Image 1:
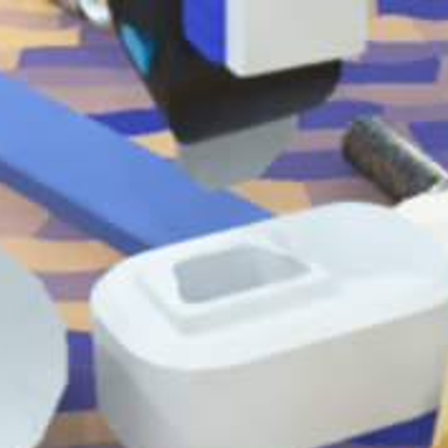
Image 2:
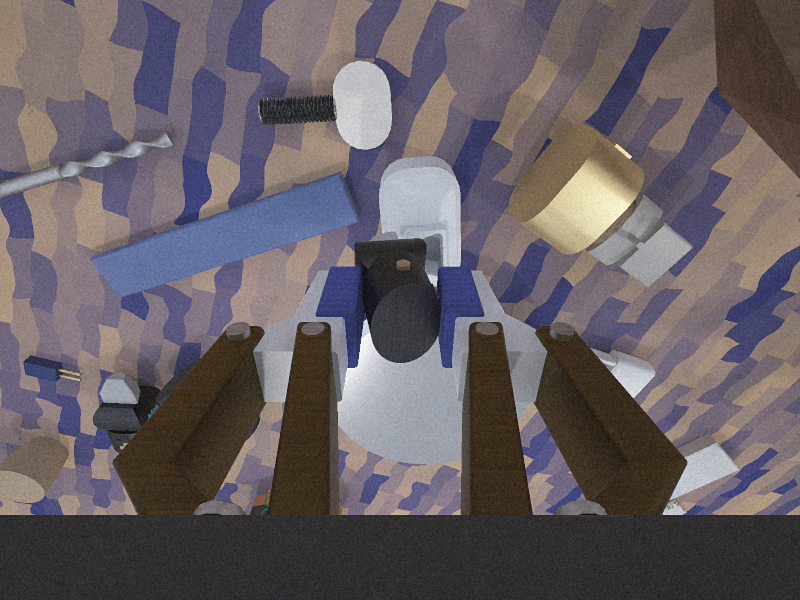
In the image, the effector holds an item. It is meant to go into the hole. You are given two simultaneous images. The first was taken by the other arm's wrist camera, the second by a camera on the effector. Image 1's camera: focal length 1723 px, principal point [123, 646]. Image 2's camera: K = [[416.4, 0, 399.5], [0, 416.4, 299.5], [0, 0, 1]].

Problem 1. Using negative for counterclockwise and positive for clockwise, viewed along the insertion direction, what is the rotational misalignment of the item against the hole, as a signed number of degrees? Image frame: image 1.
+6°
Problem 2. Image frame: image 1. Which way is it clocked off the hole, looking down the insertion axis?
Clockwise
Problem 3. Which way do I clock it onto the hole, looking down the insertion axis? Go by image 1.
Counterclockwise
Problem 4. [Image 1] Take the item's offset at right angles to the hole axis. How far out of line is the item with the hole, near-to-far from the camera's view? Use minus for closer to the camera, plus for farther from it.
+17.6 mm
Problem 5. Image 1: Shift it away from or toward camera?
Toward
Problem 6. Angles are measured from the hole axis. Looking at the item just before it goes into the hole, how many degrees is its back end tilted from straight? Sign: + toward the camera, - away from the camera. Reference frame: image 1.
+14°
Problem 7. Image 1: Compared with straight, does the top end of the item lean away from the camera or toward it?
toward
